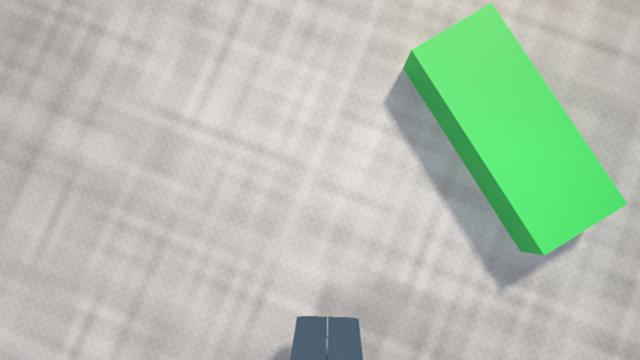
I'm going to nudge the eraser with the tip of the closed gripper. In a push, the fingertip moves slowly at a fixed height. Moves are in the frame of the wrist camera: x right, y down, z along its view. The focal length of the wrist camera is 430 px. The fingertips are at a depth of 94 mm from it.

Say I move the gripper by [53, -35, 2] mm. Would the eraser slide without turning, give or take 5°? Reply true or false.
false

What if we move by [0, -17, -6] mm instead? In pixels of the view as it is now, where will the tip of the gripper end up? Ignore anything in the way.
[327, 264]

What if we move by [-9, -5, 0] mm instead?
[286, 314]

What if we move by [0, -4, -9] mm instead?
[330, 333]
